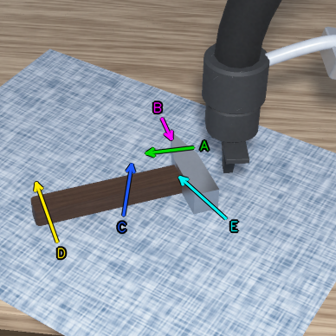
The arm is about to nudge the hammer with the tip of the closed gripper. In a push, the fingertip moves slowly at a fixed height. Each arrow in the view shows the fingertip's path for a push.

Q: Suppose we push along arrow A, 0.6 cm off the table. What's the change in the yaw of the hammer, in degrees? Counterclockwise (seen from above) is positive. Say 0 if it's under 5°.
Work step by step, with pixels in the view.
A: The push goes from [193, 147] to [146, 153].
In the view, it goes mostly left.
The center of mass is at [183, 177]. Projected to the push's height, it's at [183, 182].
The push's line passes above the center of mass.
Pushing left, above the center of mass, turns it counterclockwise.
Answer: 30
